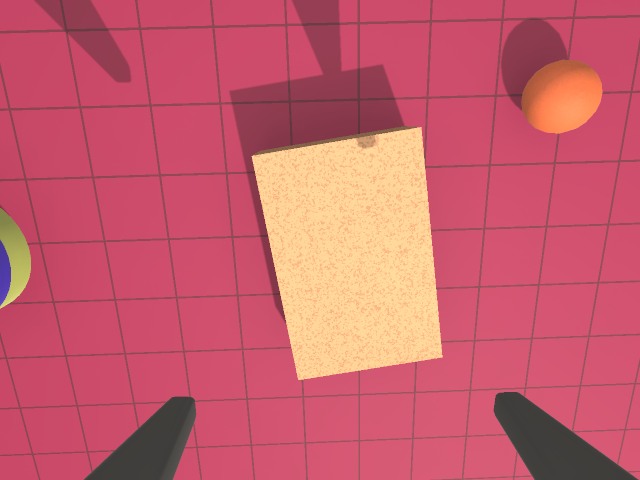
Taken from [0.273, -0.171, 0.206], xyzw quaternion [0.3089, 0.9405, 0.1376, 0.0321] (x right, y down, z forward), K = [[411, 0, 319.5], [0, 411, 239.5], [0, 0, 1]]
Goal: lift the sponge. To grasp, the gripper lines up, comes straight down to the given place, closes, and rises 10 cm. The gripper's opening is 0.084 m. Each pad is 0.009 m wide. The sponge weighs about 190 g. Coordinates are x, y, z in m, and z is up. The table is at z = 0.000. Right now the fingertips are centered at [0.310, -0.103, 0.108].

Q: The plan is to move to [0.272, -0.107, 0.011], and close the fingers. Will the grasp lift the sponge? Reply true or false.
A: false

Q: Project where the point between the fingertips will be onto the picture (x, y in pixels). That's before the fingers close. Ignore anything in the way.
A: [388, 228]

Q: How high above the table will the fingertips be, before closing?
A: 0.011 m

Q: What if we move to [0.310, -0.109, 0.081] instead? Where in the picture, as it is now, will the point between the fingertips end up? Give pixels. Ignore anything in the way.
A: [328, 339]

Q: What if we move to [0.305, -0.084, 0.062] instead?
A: [375, 355]

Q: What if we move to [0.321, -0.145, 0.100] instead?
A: [227, 305]

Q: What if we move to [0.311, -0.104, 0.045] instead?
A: [329, 307]

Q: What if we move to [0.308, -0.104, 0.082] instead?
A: [342, 348]

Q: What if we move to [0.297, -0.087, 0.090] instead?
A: [403, 381]
